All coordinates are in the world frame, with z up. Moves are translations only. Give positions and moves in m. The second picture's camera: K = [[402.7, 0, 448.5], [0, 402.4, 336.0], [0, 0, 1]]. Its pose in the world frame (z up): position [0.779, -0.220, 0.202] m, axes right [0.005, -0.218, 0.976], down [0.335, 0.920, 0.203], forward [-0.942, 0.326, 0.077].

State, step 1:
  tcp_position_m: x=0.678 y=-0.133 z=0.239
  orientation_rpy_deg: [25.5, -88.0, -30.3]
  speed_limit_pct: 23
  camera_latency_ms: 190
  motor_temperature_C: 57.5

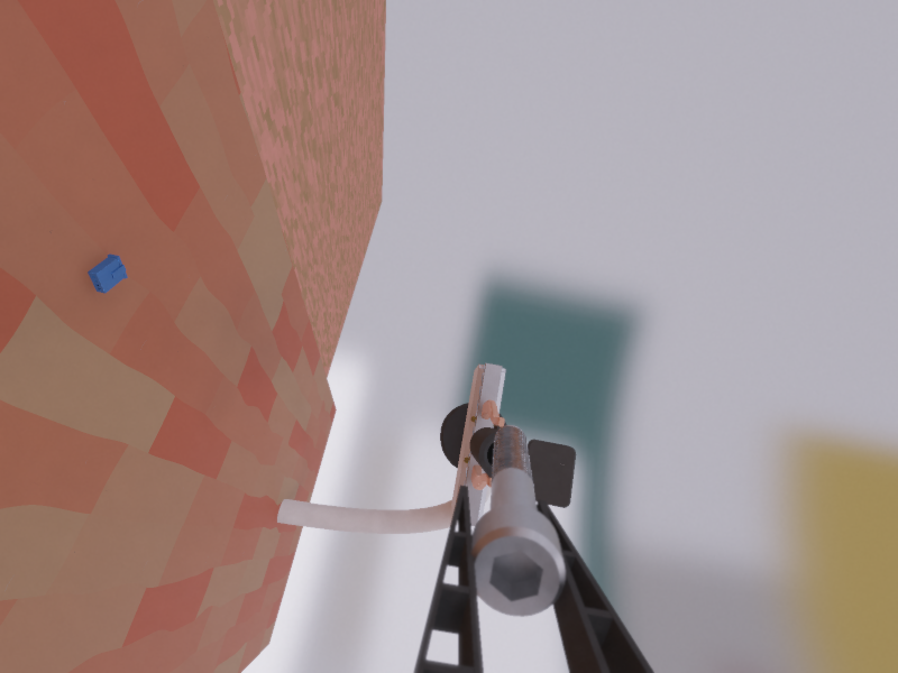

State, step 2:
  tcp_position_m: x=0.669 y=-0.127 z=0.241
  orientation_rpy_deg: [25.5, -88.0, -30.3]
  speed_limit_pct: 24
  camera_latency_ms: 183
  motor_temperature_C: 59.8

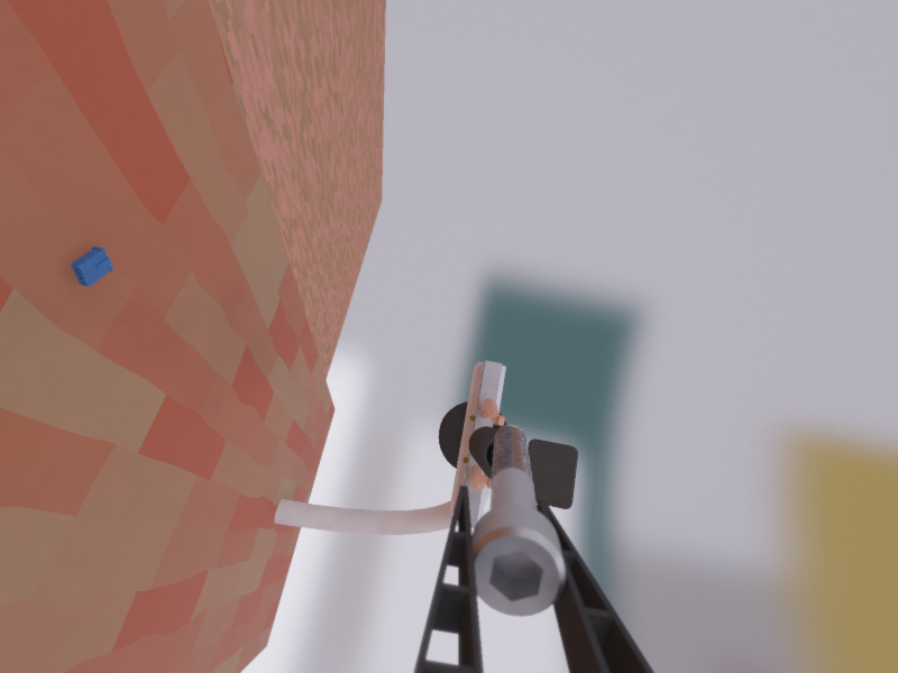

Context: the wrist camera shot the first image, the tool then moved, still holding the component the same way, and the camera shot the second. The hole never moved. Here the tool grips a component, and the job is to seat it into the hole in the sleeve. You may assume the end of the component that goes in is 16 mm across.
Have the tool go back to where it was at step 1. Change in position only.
x=0.009 y=-0.006 z=-0.002
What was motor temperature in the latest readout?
59.8 C
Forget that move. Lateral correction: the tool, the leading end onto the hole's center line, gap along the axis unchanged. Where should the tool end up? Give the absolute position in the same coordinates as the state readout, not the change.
x=0.674 y=-0.119 z=0.241
